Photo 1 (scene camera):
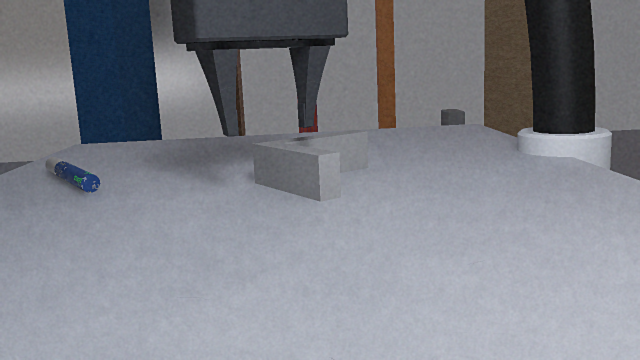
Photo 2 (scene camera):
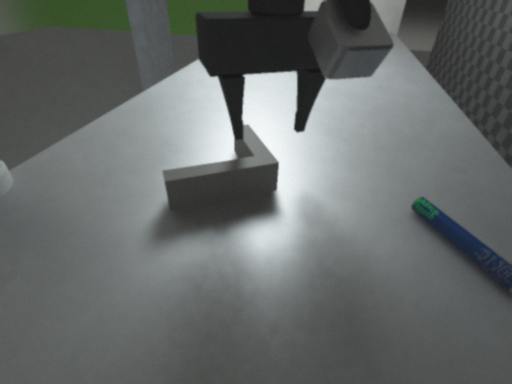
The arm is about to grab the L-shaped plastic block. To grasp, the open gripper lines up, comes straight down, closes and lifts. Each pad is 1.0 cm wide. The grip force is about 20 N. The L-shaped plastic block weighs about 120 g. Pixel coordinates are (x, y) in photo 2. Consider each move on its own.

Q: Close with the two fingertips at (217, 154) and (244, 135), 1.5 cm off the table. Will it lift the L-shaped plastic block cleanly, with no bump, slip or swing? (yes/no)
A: no

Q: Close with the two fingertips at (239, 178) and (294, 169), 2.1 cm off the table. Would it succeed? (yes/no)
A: no

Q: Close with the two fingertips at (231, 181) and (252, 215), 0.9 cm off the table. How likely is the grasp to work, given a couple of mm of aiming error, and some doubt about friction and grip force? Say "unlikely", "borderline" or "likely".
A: borderline

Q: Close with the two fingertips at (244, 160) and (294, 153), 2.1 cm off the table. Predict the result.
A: It's held firmly, and lifts cleanly.

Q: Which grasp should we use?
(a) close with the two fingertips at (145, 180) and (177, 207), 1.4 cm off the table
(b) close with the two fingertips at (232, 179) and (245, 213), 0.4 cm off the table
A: (b)

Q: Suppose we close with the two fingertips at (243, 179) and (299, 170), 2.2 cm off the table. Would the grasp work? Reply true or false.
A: false
